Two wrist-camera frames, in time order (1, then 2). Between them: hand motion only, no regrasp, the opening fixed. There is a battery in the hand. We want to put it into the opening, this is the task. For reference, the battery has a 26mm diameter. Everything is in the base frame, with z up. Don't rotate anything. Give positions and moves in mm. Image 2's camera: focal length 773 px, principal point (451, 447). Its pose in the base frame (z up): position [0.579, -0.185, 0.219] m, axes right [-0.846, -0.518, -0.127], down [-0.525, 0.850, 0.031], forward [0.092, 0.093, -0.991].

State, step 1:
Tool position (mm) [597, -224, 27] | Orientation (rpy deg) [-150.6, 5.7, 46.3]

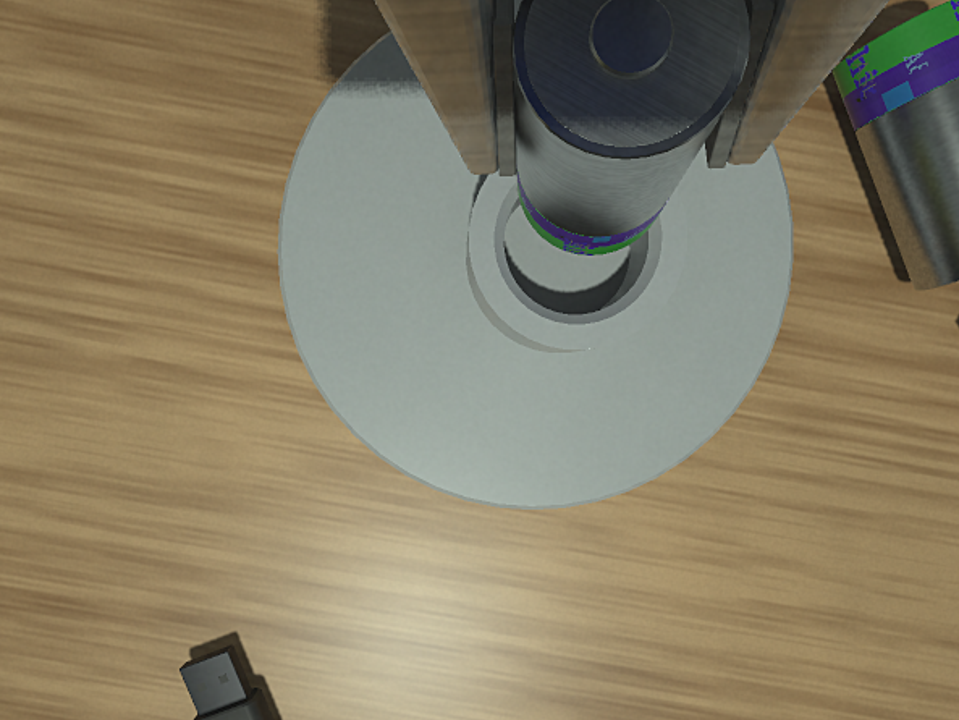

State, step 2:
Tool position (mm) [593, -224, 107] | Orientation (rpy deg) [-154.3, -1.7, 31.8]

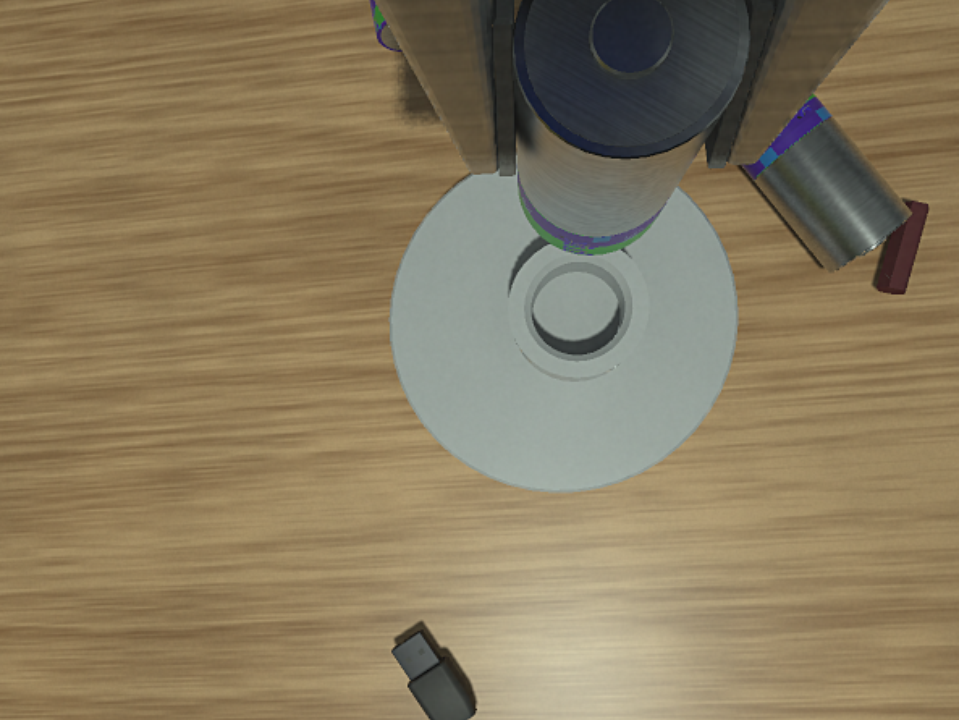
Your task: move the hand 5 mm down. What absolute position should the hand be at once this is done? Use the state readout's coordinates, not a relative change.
[593, -224, 102]
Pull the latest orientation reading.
[-154.3, -1.7, 31.8]
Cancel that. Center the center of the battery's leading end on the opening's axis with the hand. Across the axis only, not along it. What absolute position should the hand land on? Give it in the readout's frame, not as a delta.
[587, -216, 107]
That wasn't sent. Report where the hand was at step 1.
[597, -224, 27]
